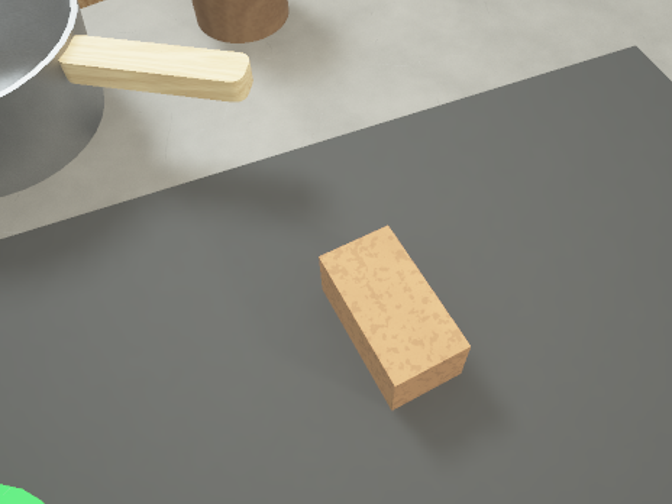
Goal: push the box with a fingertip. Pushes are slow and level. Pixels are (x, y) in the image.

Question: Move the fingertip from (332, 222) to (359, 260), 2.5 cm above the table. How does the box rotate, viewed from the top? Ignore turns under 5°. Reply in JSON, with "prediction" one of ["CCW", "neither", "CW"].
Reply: {"prediction": "neither"}

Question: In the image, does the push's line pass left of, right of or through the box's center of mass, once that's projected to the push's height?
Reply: Through it
